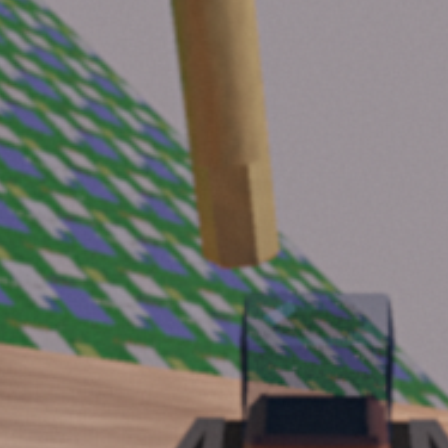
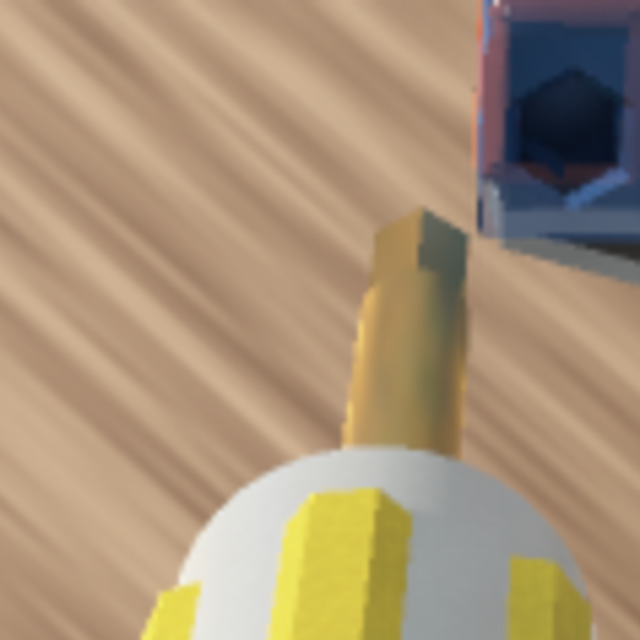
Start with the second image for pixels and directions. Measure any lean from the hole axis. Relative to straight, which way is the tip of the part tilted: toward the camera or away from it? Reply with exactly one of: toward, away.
toward
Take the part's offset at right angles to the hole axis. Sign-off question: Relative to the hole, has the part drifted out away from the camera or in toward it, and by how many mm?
Out away from the camera, 6.6 mm
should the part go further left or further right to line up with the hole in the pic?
further right
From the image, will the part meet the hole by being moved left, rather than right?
No
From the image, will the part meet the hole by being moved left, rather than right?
No
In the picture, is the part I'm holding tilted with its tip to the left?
No
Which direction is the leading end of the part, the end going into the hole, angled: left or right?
right
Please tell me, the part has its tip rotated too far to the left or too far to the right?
Too far to the right.
